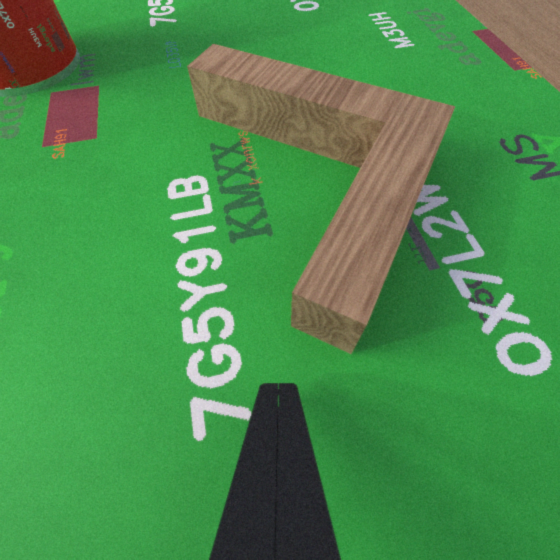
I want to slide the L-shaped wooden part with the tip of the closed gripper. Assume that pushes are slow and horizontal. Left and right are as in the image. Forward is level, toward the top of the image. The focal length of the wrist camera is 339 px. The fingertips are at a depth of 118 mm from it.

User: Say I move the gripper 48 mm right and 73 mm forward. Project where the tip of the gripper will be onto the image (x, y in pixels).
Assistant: (384, 222)

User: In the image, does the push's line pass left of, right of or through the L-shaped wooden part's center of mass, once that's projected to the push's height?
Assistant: Right of it

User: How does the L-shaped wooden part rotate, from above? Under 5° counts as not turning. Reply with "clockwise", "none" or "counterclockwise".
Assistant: counterclockwise
